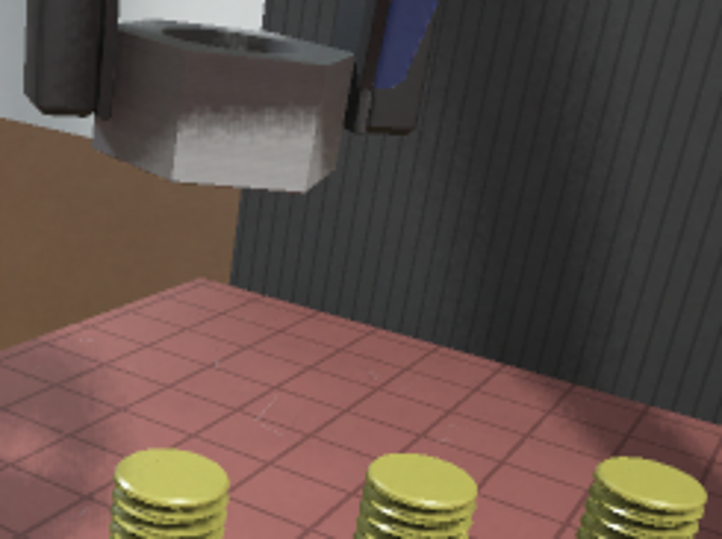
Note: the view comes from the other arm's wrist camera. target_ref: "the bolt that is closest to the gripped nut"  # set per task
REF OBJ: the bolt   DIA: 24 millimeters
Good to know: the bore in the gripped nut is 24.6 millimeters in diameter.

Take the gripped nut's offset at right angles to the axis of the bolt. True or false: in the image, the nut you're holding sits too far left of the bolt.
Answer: False

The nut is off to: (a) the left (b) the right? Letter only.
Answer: b

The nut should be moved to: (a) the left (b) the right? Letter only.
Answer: a

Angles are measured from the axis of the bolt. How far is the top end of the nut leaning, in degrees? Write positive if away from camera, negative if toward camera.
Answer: -2°

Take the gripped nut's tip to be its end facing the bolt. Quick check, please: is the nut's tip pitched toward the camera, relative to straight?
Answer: No
